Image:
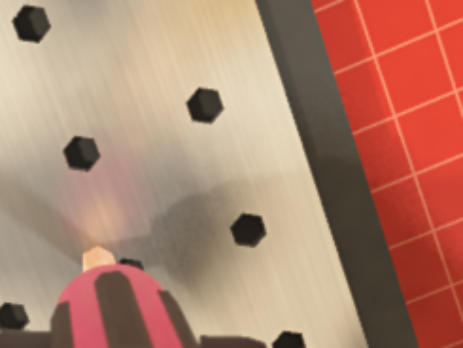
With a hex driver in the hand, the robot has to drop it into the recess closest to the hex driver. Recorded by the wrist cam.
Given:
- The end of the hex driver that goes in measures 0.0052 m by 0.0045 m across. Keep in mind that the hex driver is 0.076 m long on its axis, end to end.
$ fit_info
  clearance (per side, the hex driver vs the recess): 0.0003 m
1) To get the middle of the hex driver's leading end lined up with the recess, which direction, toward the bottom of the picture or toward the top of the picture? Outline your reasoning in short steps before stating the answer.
Leading end at (97, 261), recess at (128, 275)
Gap along the axis ≈ 1.4 mm
Pushed straight in, it lands at (97, 259)
Its miss has a component of 15.6 px toward the top of the picture
Scale that way ≈ 6.18 px/mm
Offset = 15.6 / 6.18 = 2.5 mm
Answer: Down
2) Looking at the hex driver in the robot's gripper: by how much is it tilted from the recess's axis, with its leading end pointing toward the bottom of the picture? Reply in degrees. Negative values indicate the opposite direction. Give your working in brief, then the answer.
Leading end at (97, 261)
30 mm back along its center line: (110, 313)
If it were straight, that would be at (100, 319)
The difference has a component of 5.8 px toward the top of the picture
At about 7.44 px/mm, that's 5.8 / 7.44 = 0.8 mm
Its rear end leans asin(0.8 / 30) = 2° that way, so its leading end points toward the bottom of the picture
Answer: 2
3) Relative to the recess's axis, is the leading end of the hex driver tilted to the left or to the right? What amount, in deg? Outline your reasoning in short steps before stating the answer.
Leading end at (97, 261)
30 mm back along its center line: (110, 313)
If it were straight, that would be at (100, 319)
The difference has a component of 10.0 px to the right
At about 7.78 px/mm, that's 10.0 / 7.78 = 1.3 mm
Its rear end leans asin(1.3 / 30) = 2° that way, so its leading end points to the left
Answer: 2 degrees left
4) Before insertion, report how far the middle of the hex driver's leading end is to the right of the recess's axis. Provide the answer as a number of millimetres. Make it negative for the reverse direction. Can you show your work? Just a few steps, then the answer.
Leading end at (97, 261), recess at (128, 275)
Gap along the axis ≈ 1.4 mm
Pushed straight in, it lands at (97, 259)
Its miss has a component of 31.2 px to the left
Scale that way ≈ 6.37 px/mm
Offset = 31.2 / 6.37 = 4.9 mm
Answer: -4.9
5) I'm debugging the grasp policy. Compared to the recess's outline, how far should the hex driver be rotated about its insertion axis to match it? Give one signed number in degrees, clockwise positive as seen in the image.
-22°
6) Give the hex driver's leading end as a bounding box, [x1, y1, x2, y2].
[83, 246, 112, 277]
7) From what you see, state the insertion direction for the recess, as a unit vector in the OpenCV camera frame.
[0.00, -0.29, 0.96]
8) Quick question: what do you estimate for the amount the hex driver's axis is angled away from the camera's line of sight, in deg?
13
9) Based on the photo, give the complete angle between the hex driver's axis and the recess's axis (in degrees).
3
